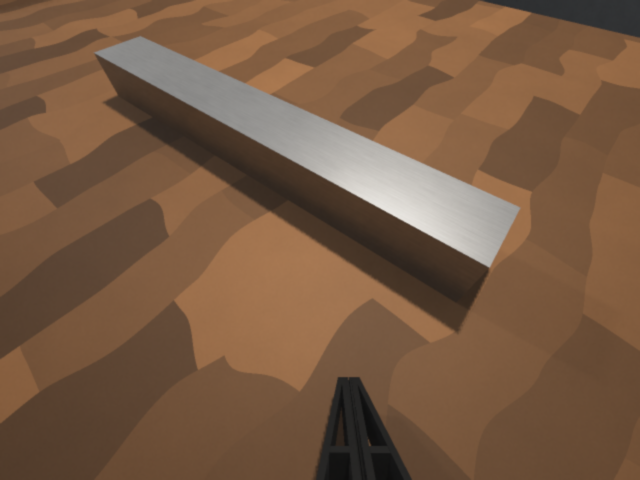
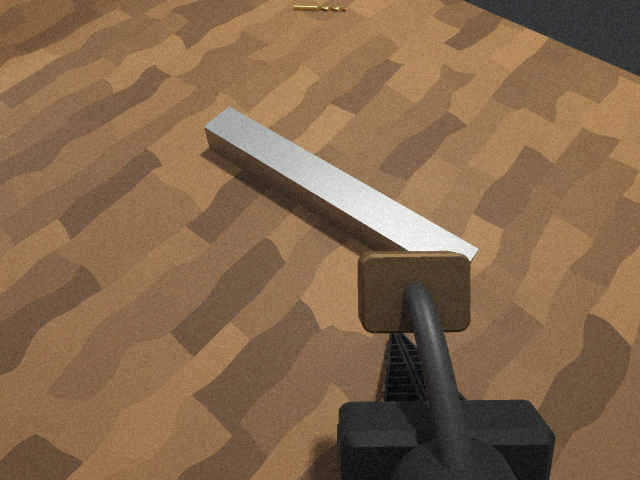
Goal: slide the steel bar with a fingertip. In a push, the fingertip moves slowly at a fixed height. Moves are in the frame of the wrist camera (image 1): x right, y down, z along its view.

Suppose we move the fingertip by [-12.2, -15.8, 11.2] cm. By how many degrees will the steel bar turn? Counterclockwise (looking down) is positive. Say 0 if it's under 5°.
-7

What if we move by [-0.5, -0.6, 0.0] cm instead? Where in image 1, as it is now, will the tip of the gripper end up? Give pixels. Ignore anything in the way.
[335, 370]

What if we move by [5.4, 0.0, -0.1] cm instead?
[506, 390]
